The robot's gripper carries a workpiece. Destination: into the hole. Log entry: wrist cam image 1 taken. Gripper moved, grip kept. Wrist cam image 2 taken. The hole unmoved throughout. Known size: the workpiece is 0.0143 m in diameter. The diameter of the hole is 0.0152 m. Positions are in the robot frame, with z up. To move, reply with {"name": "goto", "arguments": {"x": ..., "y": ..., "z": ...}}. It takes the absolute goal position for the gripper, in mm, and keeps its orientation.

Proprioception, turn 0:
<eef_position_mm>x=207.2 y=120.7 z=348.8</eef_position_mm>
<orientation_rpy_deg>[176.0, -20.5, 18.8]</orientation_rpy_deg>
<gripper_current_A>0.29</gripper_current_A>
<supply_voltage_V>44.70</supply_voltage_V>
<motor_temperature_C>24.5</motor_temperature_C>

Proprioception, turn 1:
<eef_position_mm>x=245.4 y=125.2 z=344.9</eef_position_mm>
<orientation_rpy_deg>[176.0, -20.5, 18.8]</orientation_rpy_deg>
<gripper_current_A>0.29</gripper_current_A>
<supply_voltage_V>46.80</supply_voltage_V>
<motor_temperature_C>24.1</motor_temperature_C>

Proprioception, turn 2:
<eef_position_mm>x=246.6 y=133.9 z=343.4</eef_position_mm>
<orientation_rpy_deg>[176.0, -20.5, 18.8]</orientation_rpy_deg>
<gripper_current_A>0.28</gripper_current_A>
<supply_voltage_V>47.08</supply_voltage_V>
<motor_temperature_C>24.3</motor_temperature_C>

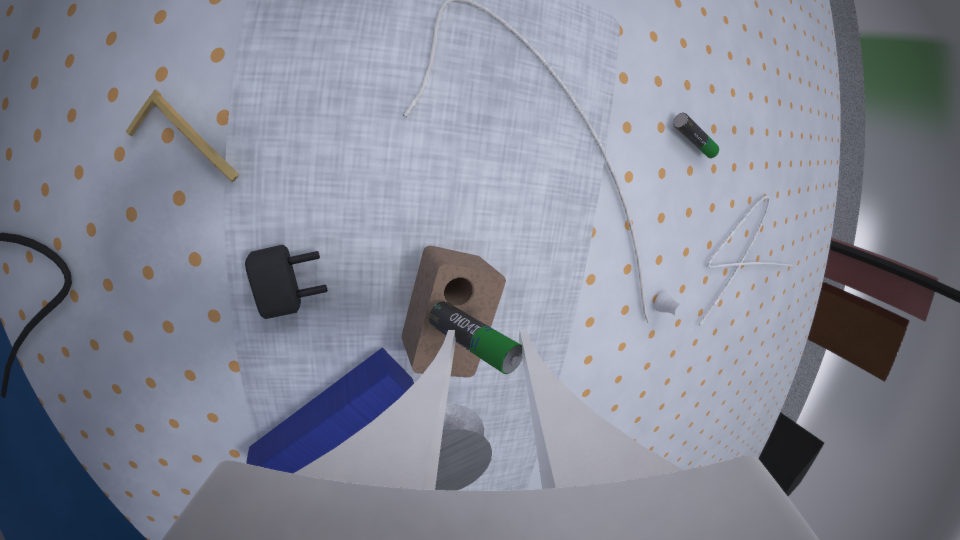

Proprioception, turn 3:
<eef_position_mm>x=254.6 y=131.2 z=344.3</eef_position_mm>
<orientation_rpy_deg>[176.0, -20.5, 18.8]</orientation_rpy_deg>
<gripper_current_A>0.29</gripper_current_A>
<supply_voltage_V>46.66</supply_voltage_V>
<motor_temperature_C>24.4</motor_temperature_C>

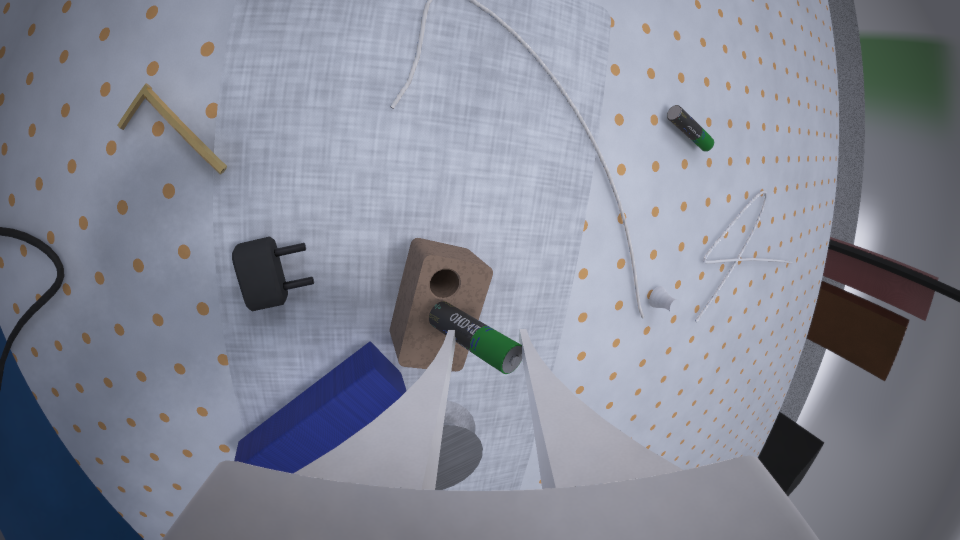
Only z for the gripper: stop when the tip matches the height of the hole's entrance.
{"name": "goto", "arguments": {"x": 254.6, "y": 131.2, "z": 340.6}}

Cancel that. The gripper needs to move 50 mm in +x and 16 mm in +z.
{"name": "goto", "arguments": {"x": 304.6, "y": 131.2, "z": 360.3}}
